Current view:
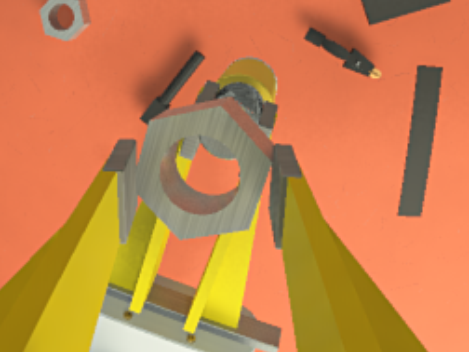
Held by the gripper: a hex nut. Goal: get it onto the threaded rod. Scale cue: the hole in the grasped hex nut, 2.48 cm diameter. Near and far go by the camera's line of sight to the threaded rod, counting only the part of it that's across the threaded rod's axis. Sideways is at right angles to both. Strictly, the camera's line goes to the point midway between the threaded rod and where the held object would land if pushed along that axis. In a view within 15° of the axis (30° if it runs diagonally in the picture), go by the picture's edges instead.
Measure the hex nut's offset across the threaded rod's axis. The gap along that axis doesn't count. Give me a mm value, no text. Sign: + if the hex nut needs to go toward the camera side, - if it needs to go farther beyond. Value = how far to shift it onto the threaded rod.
3.4
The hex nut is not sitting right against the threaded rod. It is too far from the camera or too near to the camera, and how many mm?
Too far from the camera, by 3.4 mm.
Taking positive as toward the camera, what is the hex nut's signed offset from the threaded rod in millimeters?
-3.4 mm
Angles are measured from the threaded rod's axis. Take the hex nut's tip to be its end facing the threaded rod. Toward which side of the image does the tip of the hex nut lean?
Right
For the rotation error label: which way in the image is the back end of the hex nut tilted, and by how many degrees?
Left, 3°
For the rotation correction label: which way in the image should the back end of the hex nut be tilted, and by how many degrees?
Right, 3°
